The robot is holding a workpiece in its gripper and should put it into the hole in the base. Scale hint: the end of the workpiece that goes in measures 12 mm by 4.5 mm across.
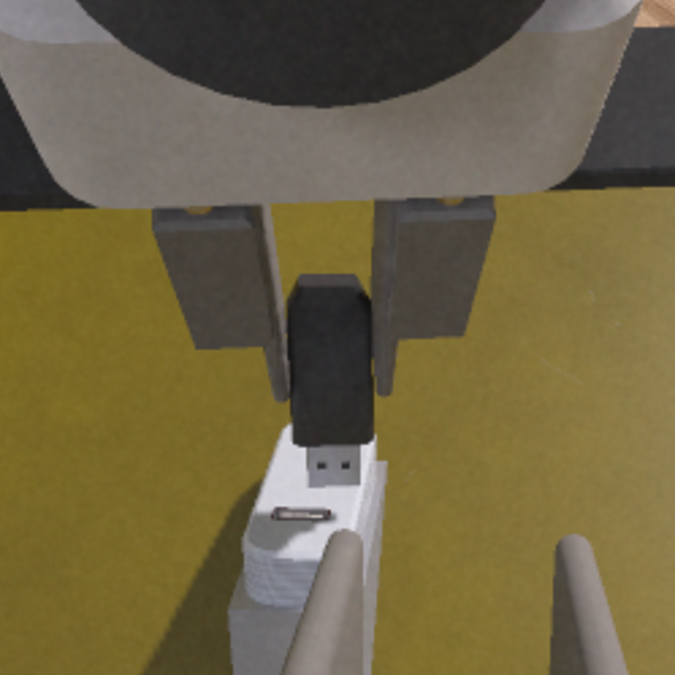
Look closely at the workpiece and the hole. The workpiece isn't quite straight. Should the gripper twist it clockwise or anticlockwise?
clockwise
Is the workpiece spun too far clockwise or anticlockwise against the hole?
anticlockwise
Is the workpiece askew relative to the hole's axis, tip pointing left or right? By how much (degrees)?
0 degrees
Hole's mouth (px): (301, 514)
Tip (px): (334, 482)
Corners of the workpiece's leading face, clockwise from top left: (307, 478), (360, 476), (361, 486), (307, 488)
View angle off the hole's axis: 61 degrees
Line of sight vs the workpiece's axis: 59 degrees
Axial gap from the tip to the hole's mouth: 9 mm
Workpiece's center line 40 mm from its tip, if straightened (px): (328, 315)
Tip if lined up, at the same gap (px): (299, 480)
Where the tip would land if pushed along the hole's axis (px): (335, 516)
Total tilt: 3 degrees
